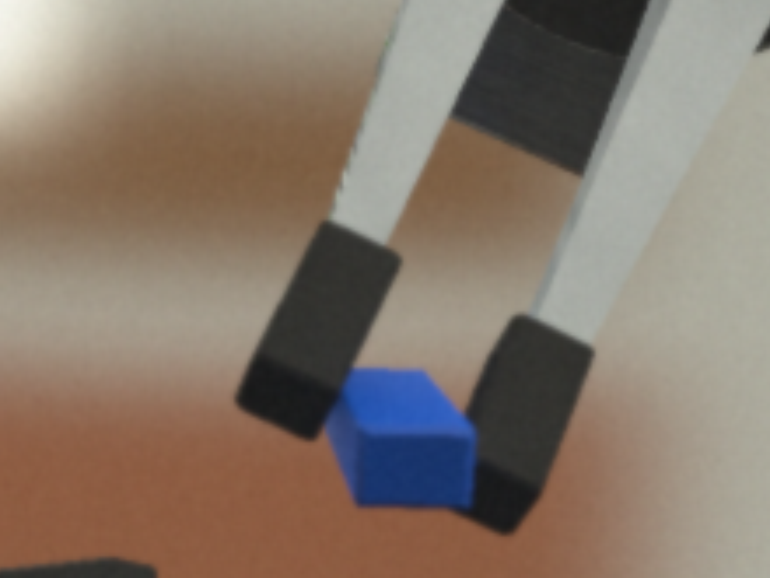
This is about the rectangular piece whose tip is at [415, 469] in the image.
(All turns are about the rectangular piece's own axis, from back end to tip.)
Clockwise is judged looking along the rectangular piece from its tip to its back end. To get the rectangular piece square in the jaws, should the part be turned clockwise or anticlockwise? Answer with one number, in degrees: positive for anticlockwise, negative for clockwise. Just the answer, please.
-23
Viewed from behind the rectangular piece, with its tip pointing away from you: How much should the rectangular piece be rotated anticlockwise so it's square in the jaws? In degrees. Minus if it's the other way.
+23
